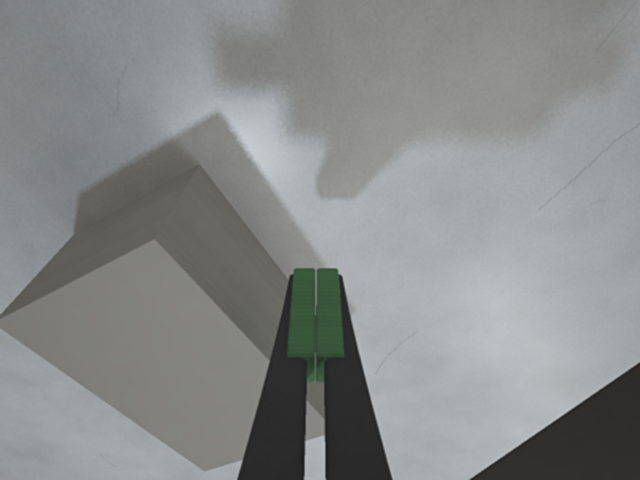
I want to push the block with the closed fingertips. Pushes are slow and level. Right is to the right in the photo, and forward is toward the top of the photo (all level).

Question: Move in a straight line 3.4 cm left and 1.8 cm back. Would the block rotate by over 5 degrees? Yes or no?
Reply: Yes
